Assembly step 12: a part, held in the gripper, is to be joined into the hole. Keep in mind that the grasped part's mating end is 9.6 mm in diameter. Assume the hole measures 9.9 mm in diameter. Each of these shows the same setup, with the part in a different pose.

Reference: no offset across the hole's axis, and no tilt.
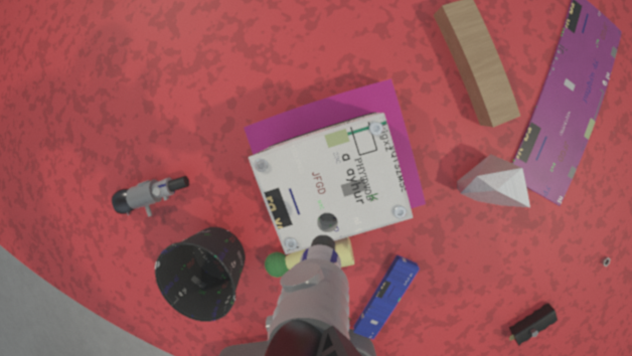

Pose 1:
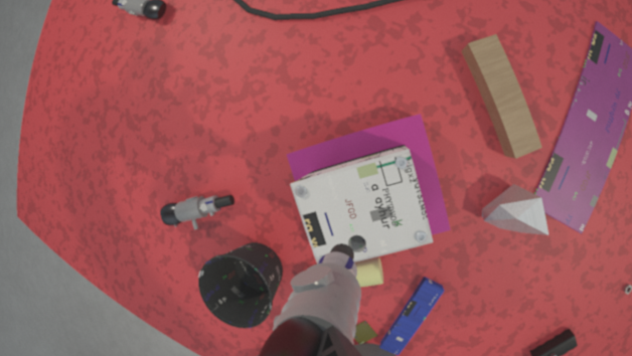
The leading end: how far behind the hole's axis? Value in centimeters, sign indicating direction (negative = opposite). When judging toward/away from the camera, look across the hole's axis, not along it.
-1.01
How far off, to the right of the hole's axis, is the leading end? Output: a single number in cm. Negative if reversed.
-0.48
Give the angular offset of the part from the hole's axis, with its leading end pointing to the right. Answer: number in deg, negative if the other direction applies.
-1
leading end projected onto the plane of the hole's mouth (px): x=354, y=223

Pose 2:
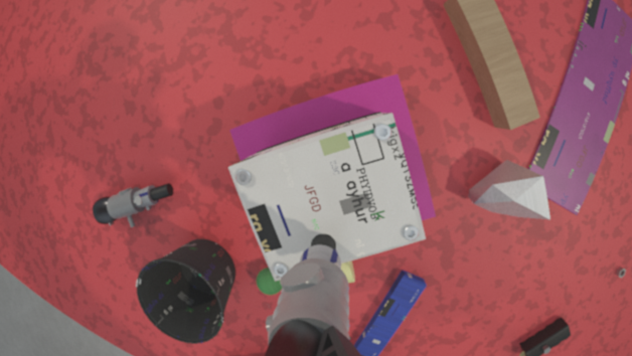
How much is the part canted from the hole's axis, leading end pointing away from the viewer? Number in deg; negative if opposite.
0
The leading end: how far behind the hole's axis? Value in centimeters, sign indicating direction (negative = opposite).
0.00
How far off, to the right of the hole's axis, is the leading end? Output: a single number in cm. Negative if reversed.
0.00
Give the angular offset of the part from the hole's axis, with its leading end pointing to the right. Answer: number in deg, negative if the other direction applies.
0
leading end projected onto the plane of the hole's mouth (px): x=323, y=245

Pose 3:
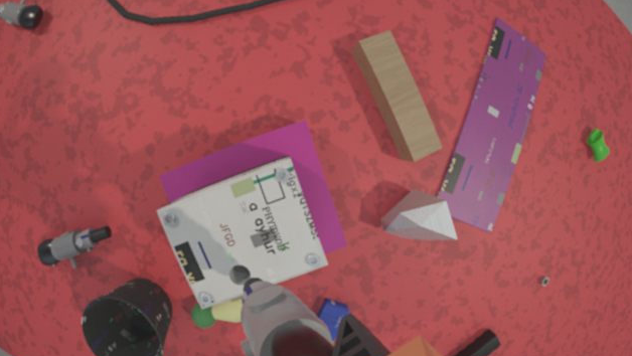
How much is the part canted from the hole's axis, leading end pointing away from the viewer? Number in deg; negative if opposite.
12
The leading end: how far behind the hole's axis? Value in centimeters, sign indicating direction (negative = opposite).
-0.32
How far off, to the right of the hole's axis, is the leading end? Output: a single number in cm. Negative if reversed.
0.74
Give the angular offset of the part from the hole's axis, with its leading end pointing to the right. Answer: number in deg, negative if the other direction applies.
-11
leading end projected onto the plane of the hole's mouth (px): x=257, y=272

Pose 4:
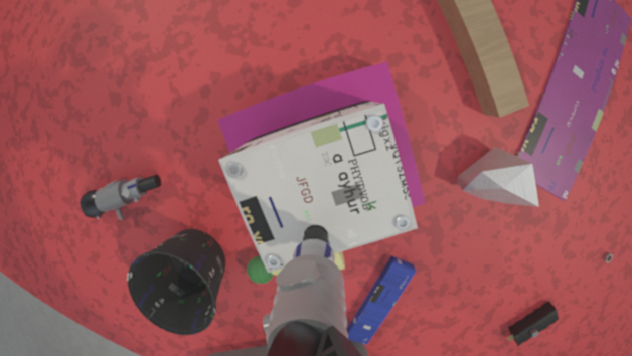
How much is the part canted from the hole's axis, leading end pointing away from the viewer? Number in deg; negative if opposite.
0
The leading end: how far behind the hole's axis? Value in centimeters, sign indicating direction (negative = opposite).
0.00
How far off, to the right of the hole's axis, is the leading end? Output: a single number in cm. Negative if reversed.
0.00
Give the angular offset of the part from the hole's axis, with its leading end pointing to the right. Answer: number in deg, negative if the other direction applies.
0
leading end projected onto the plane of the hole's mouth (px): x=315, y=236

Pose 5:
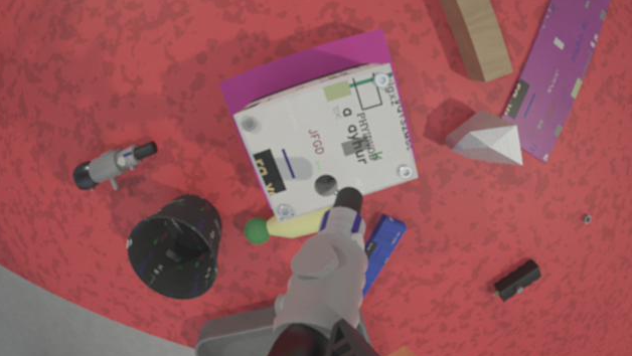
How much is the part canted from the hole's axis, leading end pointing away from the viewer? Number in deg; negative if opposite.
-7
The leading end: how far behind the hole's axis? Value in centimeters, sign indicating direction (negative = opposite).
-0.13
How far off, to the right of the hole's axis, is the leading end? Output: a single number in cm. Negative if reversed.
0.78
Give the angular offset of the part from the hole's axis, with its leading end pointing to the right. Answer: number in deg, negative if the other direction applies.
18
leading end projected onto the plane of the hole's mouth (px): x=343, y=178
